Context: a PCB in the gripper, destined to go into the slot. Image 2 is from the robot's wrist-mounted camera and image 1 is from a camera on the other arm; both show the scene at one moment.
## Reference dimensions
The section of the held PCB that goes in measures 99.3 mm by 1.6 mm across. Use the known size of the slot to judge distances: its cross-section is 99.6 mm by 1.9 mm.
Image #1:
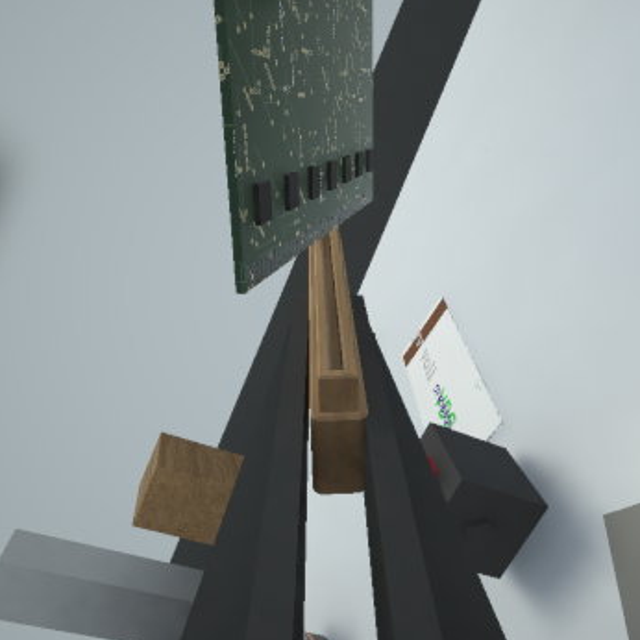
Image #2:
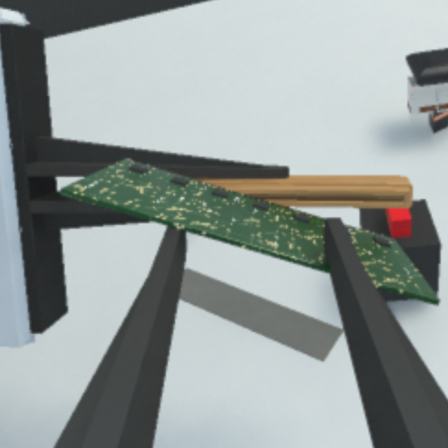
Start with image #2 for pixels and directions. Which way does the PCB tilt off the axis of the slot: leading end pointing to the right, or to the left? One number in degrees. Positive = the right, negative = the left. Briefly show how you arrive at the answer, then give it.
Leading end at [260, 201]
50 mm back along its center line: [253, 238]
If it were straight, that would be at [229, 238]
The difference has a component of 24.0 px to the right
At about 3.66 px/mm, that's 24.0 / 3.66 = 6.6 mm
Its back end leans asin(6.6 / 50) = 8° that way, so its leading end points to the left
Final answer: -8
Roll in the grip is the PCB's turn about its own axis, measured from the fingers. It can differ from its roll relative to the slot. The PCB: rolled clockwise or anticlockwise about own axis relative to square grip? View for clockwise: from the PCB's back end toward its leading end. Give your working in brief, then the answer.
Across its leading end, its midline runs from [132, 163] to [386, 238]
Square in the fingers, that would run from [129, 202] to [393, 199]
So it's rolled about 18° clockwise
Final answer: Clockwise
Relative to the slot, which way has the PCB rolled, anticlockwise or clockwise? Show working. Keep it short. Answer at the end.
Across its leading end, its midline runs from [132, 163] to [386, 238]
Matched to the slot, that would run from [129, 202] to [394, 199]
So it's rolled about 18° clockwise
Final answer: Clockwise
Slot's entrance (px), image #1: [328, 256]
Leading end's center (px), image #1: [327, 231]
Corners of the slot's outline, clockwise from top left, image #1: [320, 201], [326, 201], [343, 360], [331, 360]
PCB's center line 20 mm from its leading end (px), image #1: [325, 145]
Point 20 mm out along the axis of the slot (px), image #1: [326, 174]
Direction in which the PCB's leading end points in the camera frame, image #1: [0.02, 0.95, 0.30]
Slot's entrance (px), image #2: [263, 197]
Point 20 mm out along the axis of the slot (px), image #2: [253, 209]
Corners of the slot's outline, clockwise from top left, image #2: [140, 193], [396, 196], [396, 202], [140, 198]
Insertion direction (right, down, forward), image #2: [0.17, -0.23, 0.96]
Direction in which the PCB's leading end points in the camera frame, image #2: [0.04, -0.23, 0.97]
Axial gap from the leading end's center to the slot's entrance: 6.3 mm
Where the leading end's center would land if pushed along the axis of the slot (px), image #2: [263, 197]
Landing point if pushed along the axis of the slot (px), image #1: [327, 256]
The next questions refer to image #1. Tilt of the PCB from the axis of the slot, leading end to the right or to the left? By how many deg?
0°
